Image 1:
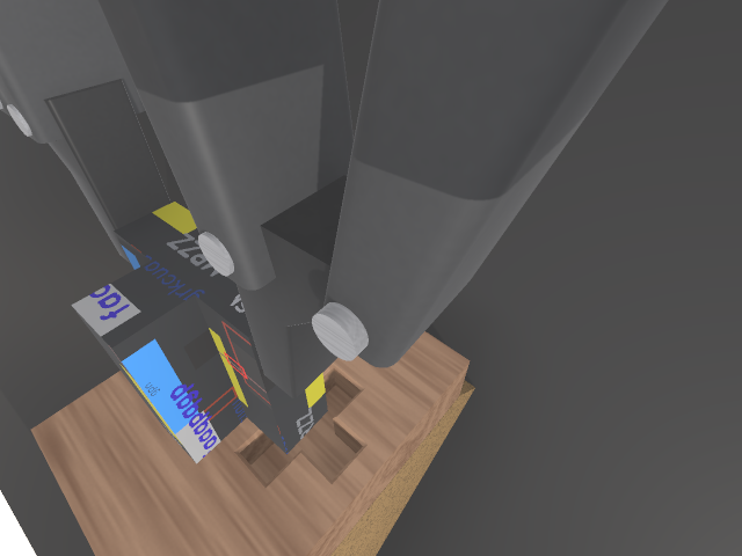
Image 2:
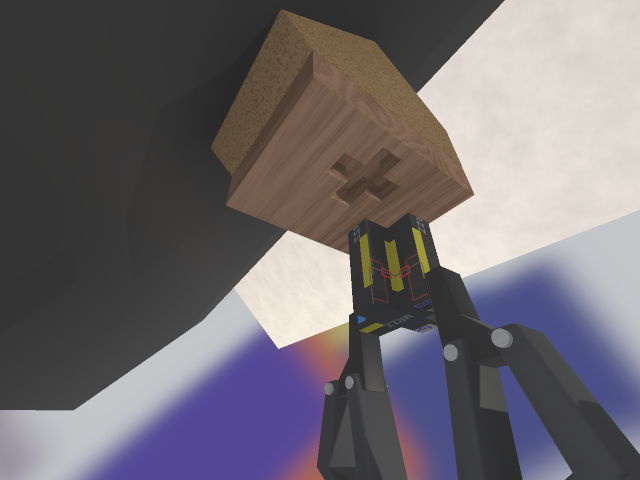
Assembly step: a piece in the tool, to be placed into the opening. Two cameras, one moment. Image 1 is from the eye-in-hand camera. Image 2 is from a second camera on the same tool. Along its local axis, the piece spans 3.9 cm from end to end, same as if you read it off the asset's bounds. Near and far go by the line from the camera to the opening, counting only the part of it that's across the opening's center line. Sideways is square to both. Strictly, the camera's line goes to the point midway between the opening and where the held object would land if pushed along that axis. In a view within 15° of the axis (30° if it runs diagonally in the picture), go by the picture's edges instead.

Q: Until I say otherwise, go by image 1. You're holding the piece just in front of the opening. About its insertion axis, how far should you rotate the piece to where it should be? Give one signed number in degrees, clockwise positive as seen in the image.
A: +3°
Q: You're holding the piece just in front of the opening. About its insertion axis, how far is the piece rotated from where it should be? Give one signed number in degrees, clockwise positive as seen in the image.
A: -3°
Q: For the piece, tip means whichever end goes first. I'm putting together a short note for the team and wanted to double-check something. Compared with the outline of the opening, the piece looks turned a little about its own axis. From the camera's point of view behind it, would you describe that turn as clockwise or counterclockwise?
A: Counterclockwise
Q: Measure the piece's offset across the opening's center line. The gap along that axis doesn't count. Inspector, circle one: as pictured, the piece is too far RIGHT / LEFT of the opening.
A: Left
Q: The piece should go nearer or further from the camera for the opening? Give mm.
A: Further, 3.3 mm.
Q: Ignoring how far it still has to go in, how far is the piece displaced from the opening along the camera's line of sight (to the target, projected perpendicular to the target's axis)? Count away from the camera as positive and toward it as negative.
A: -3.3 mm
